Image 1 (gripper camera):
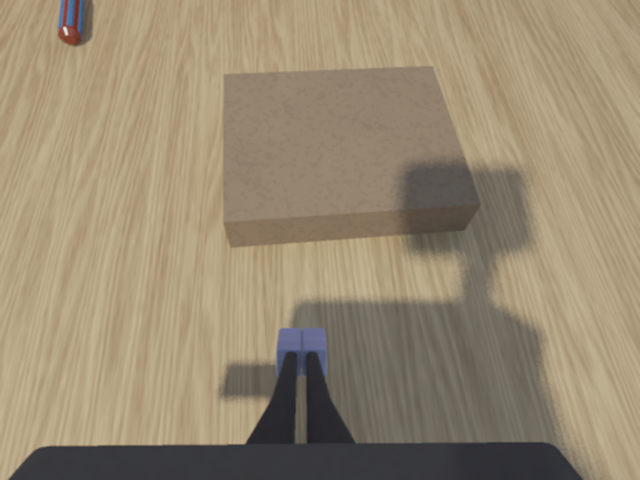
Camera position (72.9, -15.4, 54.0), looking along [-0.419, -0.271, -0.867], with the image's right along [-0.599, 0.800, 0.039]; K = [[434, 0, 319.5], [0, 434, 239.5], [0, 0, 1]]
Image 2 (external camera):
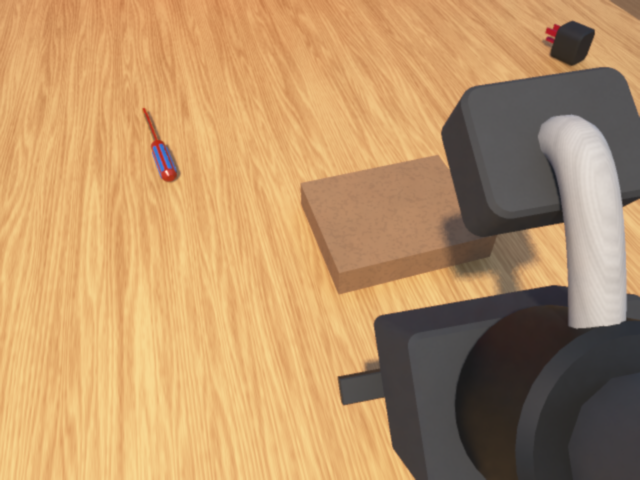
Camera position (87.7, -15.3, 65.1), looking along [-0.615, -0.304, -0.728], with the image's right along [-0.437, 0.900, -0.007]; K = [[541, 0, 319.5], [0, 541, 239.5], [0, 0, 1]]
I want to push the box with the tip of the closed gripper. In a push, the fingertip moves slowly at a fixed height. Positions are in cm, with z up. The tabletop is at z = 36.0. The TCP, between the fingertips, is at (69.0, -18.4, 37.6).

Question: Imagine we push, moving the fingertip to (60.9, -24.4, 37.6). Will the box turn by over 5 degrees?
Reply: Yes.

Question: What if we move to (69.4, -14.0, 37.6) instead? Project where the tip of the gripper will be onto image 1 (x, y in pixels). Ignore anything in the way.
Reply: (394, 424)

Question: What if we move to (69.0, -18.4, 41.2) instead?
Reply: (302, 306)
